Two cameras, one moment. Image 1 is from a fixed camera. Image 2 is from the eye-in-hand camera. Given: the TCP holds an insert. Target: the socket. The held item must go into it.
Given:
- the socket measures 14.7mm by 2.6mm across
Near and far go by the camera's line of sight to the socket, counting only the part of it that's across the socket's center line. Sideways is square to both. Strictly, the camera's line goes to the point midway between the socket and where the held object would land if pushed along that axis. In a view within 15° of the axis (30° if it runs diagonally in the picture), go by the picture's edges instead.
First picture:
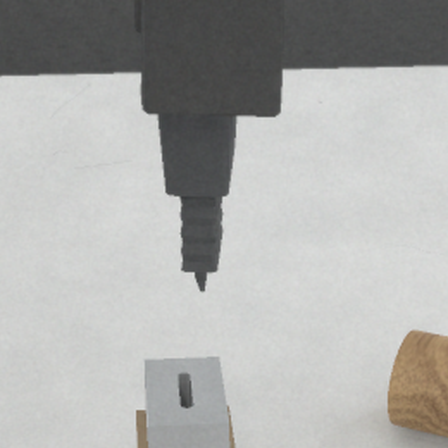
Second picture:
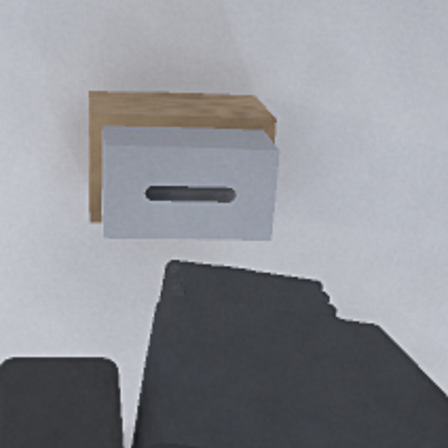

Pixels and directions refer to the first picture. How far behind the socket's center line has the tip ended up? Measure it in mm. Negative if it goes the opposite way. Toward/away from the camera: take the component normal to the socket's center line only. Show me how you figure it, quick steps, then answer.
The first picture: tip at (203, 285), socket at (185, 390)
The second picture: tip at (233, 270), socket at (191, 194)
Let g be the gap along the axis, d the offset away from the first picture's camera, and s the offset to the right in the first picture
s ≈ 3.9 mm
In the first picture it looks 20.6 mm out along the axis: 0.88 g + 0.48 d = 20.6
In the second picture it looks 1.9 mm across the axis (right is positive): 0.91 d - 0.42 s = 1.9
Solving: g = 21.3 mm, d = 3.9 mm
Final answer: 3.9

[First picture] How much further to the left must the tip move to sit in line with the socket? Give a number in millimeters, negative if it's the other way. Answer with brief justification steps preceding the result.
Tip at (203, 285), socket at (185, 390)
Gap along the axis ≈ 21.4 mm
Pushed straight in, it lands at (204, 380)
Its miss has a component of 19.3 px to the right
Scale that way ≈ 4.97 px/mm
Offset = 19.3 / 4.97 = 3.9 mm
Final answer: 3.9

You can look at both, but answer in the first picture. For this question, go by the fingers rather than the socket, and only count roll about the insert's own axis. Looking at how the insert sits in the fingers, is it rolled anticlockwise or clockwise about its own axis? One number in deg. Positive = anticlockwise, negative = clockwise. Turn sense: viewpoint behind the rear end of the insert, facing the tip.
-7

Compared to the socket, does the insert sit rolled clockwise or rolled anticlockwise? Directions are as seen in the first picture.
Clockwise
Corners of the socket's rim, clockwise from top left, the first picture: (177, 373), (189, 372), (193, 407), (180, 407)
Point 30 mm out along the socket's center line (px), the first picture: (182, 253)
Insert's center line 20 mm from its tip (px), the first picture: (201, 191)
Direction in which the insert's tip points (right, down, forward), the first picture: [-0.04, 0.88, 0.47]
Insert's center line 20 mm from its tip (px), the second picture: (258, 336)
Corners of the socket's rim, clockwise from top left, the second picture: (146, 185), (235, 187), (234, 202), (145, 200)
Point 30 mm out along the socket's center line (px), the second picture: (217, 267)
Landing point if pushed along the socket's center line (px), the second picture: (212, 218)

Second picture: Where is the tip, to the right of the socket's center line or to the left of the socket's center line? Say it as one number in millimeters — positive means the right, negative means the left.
1.8

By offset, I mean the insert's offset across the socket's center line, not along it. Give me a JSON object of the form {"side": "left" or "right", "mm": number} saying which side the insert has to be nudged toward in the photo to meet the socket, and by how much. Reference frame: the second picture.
{"side": "left", "mm": 1.8}
